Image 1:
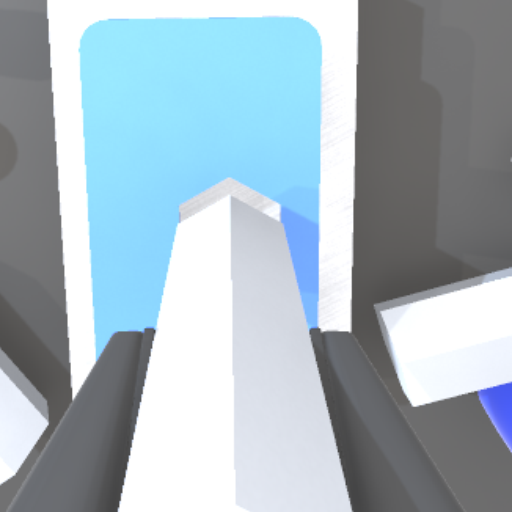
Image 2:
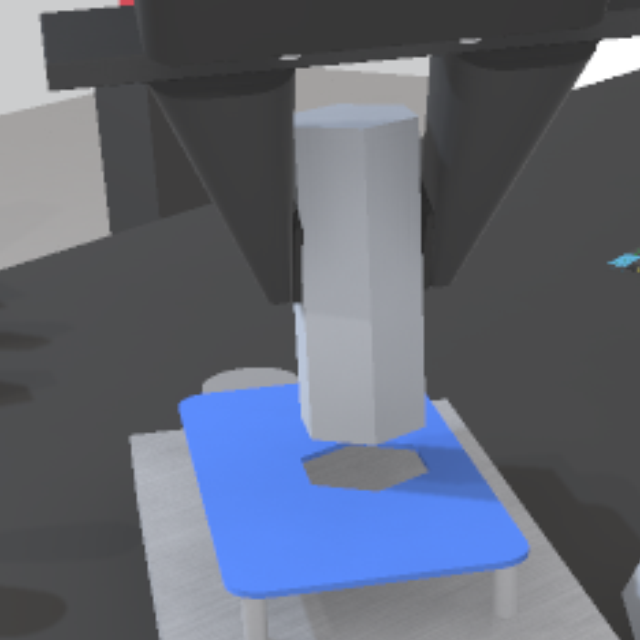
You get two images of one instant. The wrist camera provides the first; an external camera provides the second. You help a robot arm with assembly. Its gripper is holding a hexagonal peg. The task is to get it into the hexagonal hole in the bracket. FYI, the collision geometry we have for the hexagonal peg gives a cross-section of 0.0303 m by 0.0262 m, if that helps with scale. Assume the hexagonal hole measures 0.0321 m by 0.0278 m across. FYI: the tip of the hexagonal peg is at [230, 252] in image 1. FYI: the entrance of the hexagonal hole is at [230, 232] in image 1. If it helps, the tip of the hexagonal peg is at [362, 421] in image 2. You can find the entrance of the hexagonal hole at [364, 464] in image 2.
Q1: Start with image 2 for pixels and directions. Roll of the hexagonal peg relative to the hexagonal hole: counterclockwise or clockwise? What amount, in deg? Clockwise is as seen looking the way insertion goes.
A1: 0 degrees
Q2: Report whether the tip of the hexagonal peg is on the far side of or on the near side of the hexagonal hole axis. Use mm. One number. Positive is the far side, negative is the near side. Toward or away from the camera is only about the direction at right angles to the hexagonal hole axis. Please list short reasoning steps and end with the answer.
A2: Image 2: tip at [362, 421], hexagonal hole at [364, 464]
Image 1: tip at [230, 252], hexagonal hole at [230, 232]
Let g be the gap along the axis, d the offset away from image 2's camera, and s the offset to the right in image 2
s ≈ -0.1 mm
In image 2 it looks 9.9 mm out along the axis: 0.92 g + 0.4 d = 9.9
In image 1 it looks 4.5 mm out along the axis: 0.49 g - 0.86 d + 0.16 s = 4.5
Solving: g = 10.5 mm, d = 0.7 mm
=> 0.7
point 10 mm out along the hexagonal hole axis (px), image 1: [230, 253]
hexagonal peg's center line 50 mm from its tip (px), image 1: [233, 447]
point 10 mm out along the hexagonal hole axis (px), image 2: [362, 424]
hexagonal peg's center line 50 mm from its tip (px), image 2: [353, 207]
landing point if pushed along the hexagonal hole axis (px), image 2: [364, 463]
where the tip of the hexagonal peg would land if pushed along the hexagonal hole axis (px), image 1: [230, 230]
